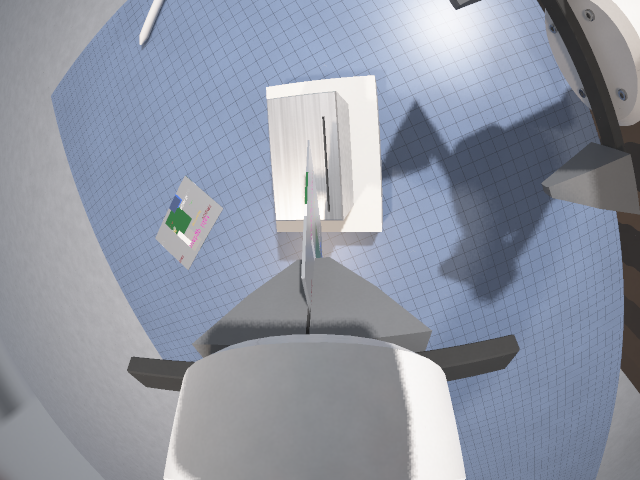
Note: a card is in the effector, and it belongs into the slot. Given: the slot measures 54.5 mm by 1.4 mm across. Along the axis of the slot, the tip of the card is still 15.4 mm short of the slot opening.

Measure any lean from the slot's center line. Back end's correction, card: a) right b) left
b
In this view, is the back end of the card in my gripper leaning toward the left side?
No
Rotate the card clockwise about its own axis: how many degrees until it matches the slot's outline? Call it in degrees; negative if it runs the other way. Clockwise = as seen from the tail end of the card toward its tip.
0
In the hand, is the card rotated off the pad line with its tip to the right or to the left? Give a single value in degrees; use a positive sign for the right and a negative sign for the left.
0
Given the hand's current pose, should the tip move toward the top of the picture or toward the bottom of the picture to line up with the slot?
Up
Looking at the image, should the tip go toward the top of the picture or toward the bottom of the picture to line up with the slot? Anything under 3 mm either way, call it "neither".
Up
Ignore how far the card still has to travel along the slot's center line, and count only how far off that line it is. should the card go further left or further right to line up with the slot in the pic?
further right
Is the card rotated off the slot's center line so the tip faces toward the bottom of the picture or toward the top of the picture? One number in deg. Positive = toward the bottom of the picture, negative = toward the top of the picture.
-25
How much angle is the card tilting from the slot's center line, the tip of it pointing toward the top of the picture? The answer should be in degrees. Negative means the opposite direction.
+25
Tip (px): (315, 187)
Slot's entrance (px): (326, 164)
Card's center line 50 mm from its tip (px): (315, 255)
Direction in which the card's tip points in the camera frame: [0.00, -0.64, 0.77]
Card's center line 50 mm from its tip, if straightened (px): (282, 203)
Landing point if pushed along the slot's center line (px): (321, 184)
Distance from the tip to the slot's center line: 11.8 mm
